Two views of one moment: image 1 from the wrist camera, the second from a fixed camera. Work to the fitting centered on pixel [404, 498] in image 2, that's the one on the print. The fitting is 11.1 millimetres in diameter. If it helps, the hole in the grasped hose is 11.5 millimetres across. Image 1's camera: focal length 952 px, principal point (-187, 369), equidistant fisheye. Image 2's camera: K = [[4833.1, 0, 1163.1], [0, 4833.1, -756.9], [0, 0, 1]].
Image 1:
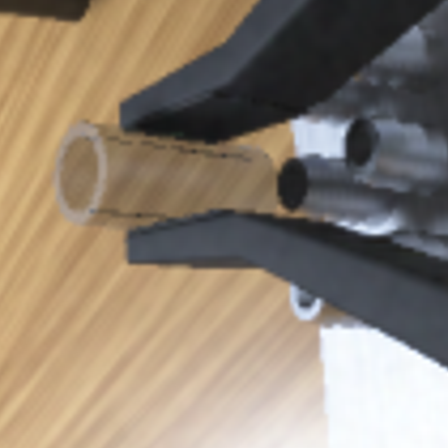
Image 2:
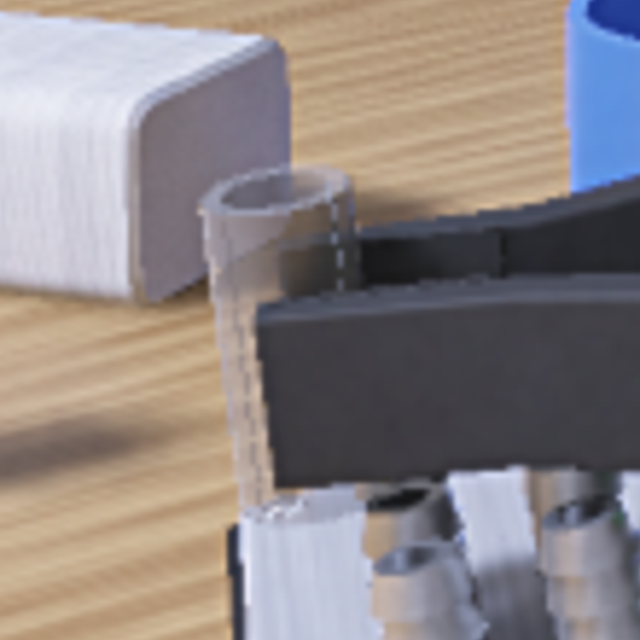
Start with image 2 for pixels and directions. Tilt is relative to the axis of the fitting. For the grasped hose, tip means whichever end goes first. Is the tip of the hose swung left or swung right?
It's swung left.
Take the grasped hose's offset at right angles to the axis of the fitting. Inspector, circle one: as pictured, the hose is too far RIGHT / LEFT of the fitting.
Left
